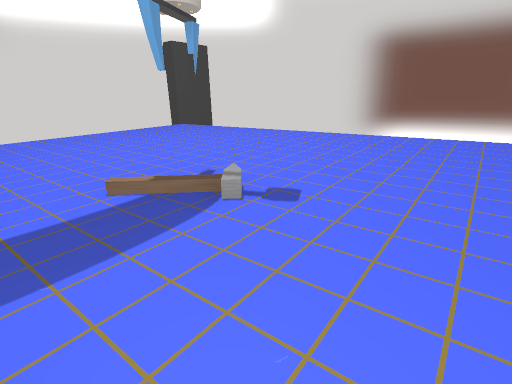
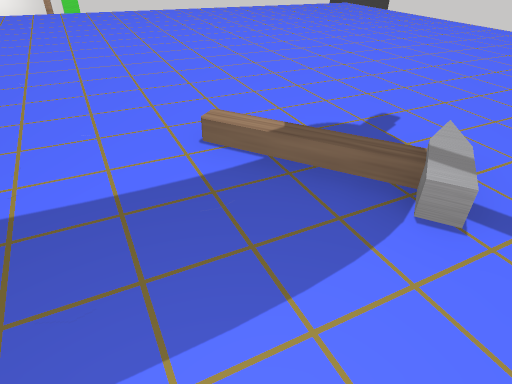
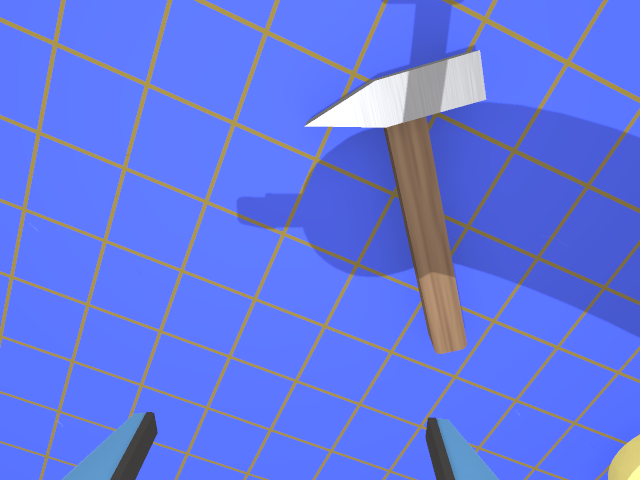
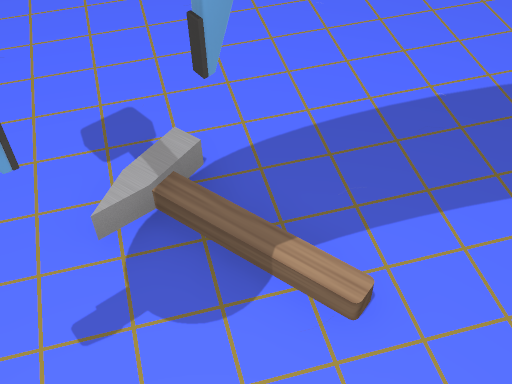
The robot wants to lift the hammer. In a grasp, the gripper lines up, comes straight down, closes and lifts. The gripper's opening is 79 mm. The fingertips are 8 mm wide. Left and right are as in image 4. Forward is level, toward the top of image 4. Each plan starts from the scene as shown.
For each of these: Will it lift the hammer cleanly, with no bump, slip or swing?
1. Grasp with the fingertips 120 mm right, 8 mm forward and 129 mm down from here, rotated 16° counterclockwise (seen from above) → No
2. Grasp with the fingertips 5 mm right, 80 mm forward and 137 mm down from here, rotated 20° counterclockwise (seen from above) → Yes
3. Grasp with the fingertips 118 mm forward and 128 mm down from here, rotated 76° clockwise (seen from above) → Yes
